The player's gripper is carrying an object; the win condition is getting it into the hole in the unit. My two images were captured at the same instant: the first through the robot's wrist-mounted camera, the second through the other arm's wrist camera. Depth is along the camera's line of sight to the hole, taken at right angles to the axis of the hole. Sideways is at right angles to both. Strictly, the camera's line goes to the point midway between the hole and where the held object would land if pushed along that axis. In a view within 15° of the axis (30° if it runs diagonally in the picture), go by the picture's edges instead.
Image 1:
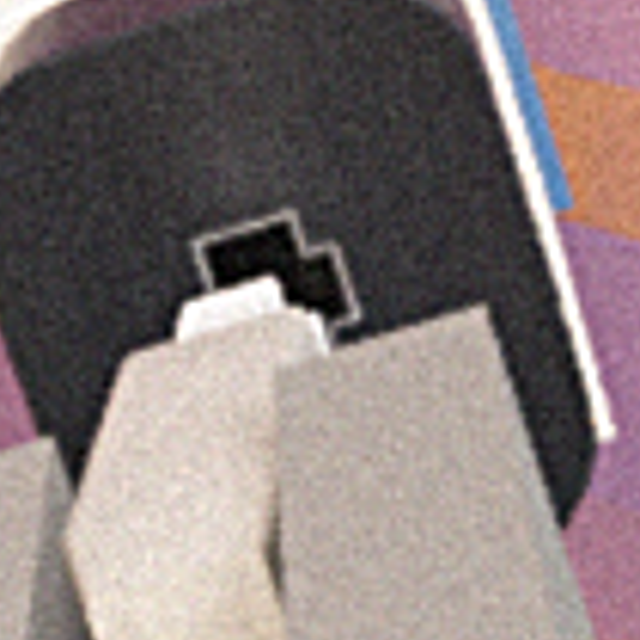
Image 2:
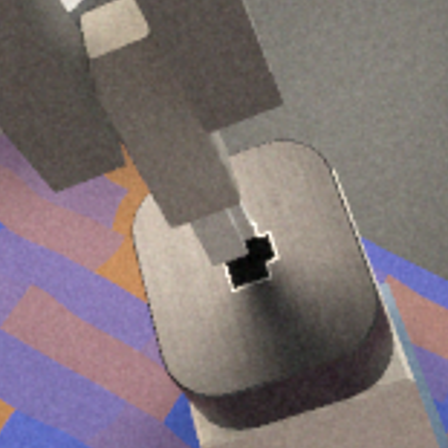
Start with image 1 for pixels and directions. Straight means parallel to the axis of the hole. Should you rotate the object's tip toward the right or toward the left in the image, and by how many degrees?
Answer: Toward the left, 2°

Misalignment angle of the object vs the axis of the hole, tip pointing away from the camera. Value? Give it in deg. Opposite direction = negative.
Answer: 7

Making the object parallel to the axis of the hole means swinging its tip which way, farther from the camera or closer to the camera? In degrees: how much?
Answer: Closer, 7 degrees
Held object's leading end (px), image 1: (254, 366)
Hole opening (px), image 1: (269, 304)
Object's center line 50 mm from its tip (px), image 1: (210, 627)
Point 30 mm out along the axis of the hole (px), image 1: (267, 477)
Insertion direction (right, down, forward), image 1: [0.02, -0.22, 0.98]
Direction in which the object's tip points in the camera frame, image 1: [0.06, -0.10, 0.99]
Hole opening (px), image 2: (243, 256)
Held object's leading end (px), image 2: (224, 236)
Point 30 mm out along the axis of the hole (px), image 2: (198, 175)
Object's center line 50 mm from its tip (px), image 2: (127, 51)
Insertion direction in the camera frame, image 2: [0.39, 0.46, 0.79]
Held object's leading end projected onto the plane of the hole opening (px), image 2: (237, 260)
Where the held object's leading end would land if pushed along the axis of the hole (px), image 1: (256, 315)

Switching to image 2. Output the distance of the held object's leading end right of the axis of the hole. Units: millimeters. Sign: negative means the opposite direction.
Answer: -1
